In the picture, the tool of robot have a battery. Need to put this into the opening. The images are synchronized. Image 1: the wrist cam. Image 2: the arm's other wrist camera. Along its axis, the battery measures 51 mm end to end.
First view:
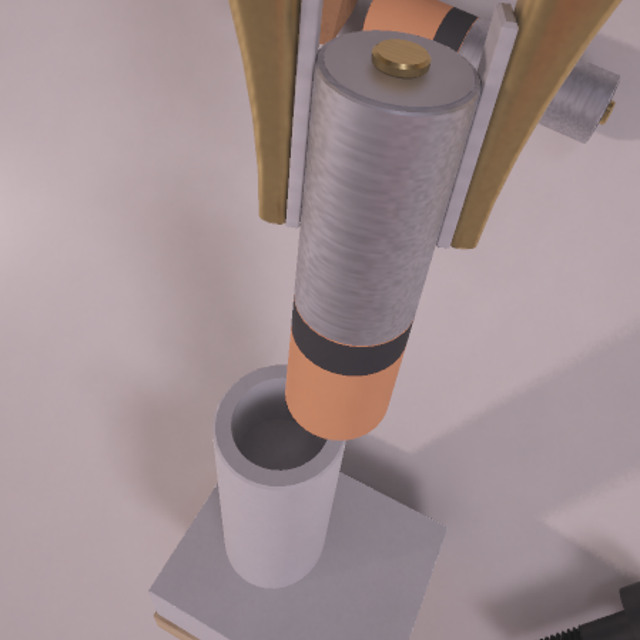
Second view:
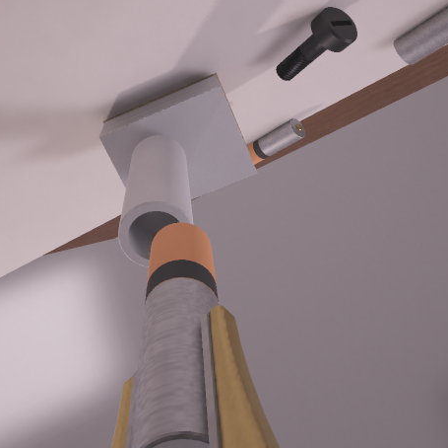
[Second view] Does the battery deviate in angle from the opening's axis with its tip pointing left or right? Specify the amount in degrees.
1.6° right
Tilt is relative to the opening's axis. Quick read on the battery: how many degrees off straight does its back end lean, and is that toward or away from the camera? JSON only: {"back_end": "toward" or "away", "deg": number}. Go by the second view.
{"back_end": "toward", "deg": 2.7}
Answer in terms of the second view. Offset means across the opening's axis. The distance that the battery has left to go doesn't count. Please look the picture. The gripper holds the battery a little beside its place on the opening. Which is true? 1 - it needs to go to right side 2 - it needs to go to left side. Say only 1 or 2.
2
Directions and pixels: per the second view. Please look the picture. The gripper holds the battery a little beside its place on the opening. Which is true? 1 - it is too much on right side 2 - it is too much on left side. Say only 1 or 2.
1
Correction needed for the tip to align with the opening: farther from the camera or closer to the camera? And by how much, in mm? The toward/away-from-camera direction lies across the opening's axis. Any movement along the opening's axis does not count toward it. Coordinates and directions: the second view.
4.5 mm farther
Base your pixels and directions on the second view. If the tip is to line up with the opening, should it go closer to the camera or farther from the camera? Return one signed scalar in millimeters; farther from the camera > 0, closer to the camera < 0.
4.5
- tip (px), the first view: [337, 393]
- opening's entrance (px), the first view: [281, 421]
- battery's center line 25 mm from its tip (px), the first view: [361, 268]
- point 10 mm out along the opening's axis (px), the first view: [283, 387]
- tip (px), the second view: [181, 249]
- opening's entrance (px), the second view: [156, 236]
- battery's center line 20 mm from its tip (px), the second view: [181, 309]
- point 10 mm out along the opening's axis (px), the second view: [155, 260]
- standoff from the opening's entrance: 12.1 mm
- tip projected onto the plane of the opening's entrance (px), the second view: [179, 220]
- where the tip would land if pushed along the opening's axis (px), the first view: [330, 434]
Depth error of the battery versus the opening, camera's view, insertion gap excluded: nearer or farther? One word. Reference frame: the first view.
nearer
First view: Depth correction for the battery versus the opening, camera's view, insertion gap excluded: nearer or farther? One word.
farther
